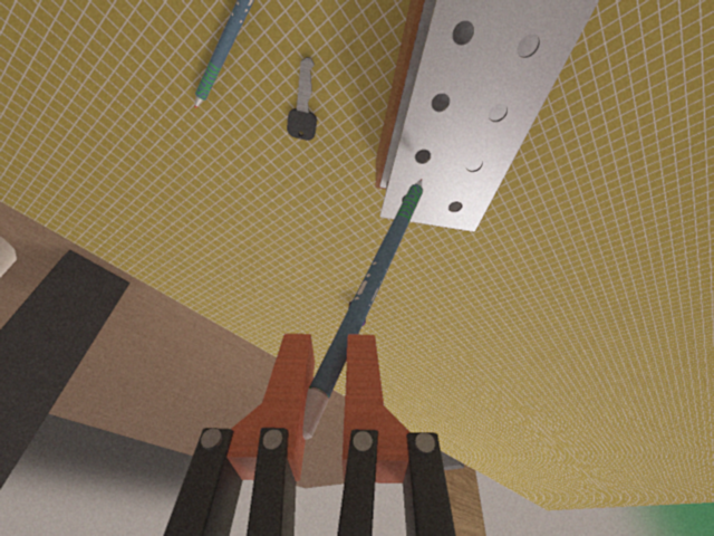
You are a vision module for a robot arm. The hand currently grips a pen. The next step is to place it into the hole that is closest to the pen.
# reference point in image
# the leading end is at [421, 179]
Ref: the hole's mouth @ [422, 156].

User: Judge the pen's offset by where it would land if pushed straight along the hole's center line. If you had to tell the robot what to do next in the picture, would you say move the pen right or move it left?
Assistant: I'd say move it right.
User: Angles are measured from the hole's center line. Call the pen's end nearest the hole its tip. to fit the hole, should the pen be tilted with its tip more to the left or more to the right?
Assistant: left
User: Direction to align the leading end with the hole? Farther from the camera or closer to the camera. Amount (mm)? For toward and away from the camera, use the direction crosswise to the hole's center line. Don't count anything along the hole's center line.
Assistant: 6.4 mm closer
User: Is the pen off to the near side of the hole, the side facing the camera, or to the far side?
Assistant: far
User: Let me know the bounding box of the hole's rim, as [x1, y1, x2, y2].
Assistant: [414, 149, 431, 164]
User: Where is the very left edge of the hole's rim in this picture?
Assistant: [414, 158]
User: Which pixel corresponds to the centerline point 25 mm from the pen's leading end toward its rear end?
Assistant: [407, 208]
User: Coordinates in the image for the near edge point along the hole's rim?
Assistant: [421, 149]
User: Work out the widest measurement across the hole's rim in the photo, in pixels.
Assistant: 17
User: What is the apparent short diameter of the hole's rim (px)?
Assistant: 15
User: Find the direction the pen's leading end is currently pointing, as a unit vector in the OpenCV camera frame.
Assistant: [0.38, -0.70, 0.61]
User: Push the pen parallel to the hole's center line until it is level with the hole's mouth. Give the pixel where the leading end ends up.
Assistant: [420, 168]
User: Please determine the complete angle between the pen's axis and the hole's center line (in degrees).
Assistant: 20
